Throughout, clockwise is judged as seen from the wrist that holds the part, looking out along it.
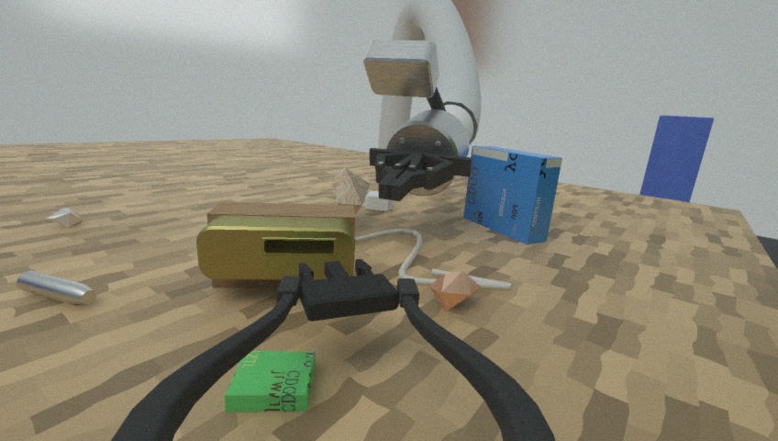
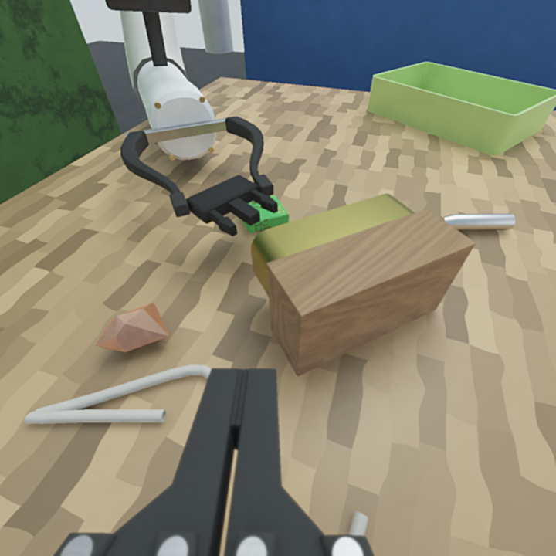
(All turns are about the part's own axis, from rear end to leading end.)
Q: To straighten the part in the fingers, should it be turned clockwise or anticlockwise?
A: anticlockwise
